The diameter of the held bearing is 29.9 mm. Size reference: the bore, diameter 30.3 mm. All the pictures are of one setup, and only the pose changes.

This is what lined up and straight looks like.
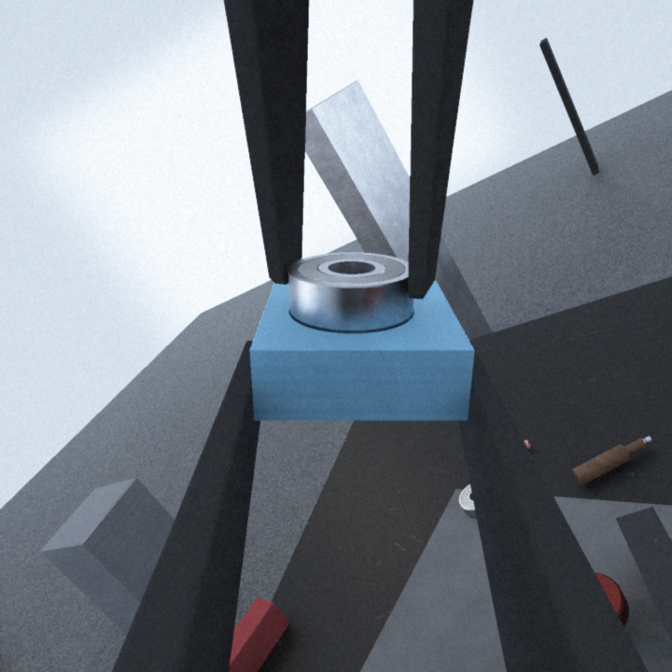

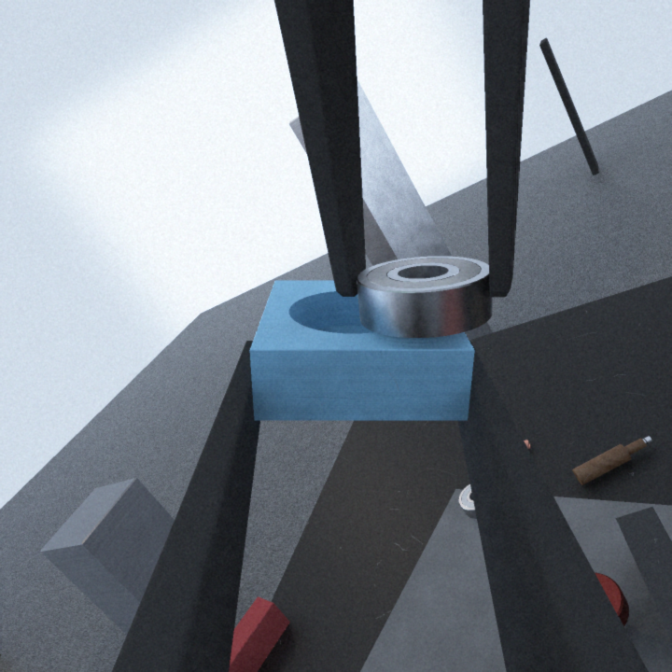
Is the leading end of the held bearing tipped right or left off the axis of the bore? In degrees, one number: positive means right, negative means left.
+6

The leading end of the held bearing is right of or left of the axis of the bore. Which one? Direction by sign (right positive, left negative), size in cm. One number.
+1.7

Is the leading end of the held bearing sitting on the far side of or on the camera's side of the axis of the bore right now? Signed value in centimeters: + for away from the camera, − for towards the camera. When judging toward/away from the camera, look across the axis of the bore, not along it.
-0.6
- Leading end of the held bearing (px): [425, 314]
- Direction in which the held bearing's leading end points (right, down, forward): [0.10, 0.93, 0.35]

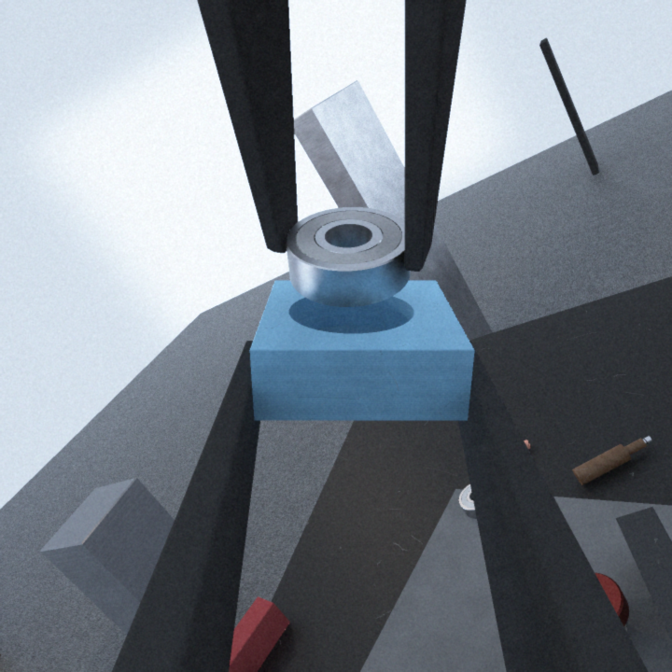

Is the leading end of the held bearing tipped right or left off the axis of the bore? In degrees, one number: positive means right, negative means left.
+2

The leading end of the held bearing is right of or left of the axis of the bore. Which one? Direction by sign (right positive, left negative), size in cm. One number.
0.0

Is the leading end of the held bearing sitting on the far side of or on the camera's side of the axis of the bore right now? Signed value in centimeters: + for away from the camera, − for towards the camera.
+0.6
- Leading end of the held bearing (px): [349, 271]
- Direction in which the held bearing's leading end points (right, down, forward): [0.04, 0.77, 0.63]
